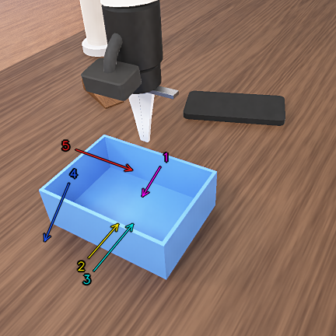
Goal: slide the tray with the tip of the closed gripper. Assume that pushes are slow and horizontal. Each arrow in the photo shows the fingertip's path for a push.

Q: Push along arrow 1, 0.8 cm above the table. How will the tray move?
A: It slides along with almost no turn.

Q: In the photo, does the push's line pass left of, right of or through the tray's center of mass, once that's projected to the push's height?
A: Through it

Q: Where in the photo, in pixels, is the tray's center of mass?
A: [132, 202]

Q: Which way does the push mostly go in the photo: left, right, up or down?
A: down
